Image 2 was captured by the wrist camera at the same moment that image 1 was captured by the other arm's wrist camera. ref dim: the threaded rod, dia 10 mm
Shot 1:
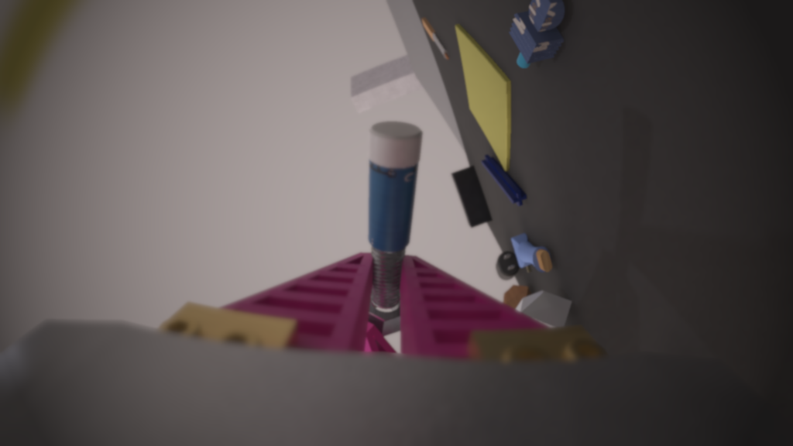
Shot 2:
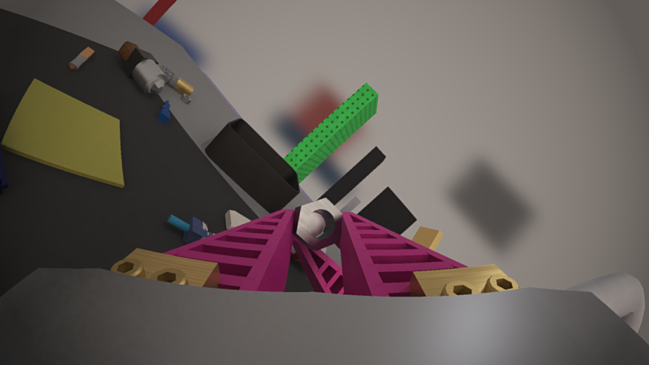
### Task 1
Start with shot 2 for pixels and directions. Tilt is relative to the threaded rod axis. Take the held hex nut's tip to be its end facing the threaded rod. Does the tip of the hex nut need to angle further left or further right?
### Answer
Further right
